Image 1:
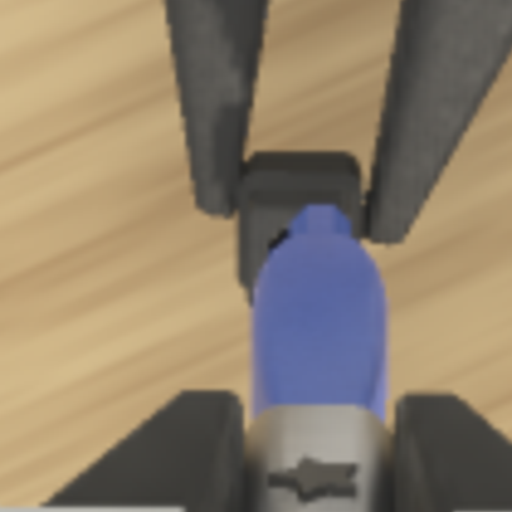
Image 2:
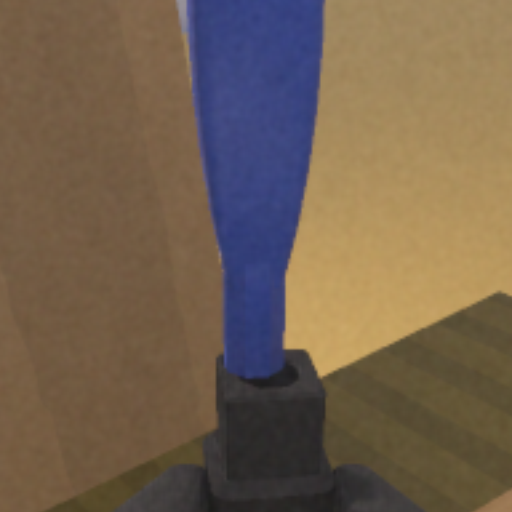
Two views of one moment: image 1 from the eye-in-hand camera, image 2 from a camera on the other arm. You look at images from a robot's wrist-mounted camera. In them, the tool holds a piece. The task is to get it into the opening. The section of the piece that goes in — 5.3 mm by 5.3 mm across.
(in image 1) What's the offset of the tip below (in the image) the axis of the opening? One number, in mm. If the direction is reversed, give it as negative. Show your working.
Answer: Tip at (320, 232), opening at (298, 259)
Gap along the axis ≈ 2.5 mm
Pushed straight in, it lands at (320, 226)
Its miss has a component of 33.2 px toward the top of the picture
Scale that way ≈ 10.57 px/mm
Offset = 33.2 / 10.57 = 3.1 mm
So: -3.1
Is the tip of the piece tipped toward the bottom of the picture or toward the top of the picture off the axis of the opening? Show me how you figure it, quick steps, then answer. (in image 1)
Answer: Tip at (320, 232)
50 mm back along its center line: (318, 449)
If it were straight, that would be at (318, 413)
The difference has a component of 35.5 px toward the bottom of the picture
At about 15.66 px/mm, that's 35.5 / 15.66 = 2.3 mm
Its back end leans asin(2.3 / 50) = 3° that way, so its tip points toward the top of the picture
So: up
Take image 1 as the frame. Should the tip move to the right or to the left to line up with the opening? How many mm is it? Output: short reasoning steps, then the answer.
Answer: Tip at (320, 232), opening at (298, 259)
Gap along the axis ≈ 2.5 mm
Pushed straight in, it lands at (320, 226)
Its miss has a component of 22.2 px to the right
Scale that way ≈ 10.85 px/mm
Offset = 22.2 / 10.85 = 2.0 mm
So: left, 2.0 mm
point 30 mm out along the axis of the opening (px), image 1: (292, 354)
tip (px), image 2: (253, 365)
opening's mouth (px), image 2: (269, 371)
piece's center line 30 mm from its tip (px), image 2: (253, 10)
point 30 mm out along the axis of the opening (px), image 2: (275, 40)
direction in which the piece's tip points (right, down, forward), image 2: [-0.01, 0.88, 0.47]
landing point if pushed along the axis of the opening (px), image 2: (253, 389)
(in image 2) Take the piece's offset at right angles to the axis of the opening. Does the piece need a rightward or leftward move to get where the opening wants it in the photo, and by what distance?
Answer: Rightward, 1.5 mm
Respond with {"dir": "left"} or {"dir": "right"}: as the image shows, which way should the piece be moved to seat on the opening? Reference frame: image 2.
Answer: {"dir": "right"}
